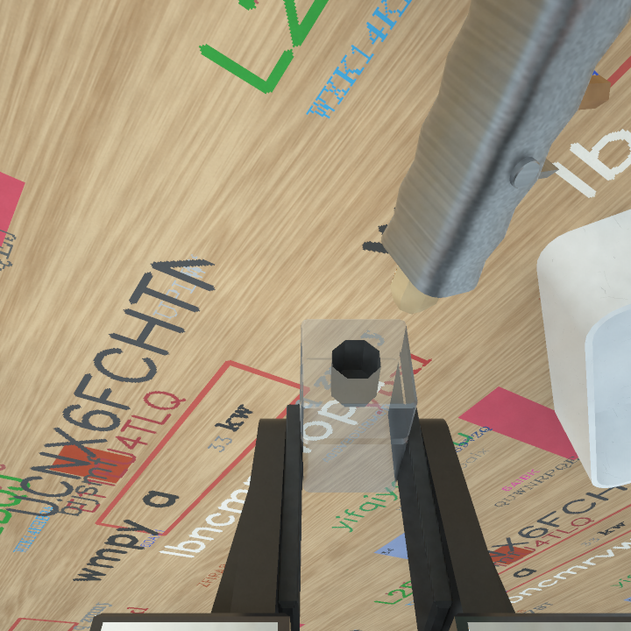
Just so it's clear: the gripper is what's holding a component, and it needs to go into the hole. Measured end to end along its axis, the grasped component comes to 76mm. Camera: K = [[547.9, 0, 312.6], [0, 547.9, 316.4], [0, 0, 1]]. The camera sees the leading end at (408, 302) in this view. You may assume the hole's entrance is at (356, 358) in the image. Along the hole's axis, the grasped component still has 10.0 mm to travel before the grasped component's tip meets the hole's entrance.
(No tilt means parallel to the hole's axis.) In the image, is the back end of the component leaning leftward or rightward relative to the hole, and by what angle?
Rightward, 10°
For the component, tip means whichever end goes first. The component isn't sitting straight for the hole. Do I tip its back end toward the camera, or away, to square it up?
Toward
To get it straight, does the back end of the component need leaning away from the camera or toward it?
Toward the camera
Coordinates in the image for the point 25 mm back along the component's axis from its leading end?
(517, 65)
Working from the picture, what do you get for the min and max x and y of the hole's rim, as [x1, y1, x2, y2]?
[332, 340, 380, 378]
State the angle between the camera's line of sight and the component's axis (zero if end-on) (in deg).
48°
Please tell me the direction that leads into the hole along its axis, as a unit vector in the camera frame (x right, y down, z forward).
[0.00, 0.66, 0.75]
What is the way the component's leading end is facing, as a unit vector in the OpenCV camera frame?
[-0.19, 0.66, 0.73]
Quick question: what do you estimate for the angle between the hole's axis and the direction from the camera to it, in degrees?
37°
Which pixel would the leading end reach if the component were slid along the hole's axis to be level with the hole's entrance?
(397, 360)
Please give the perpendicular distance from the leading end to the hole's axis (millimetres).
4.9 mm
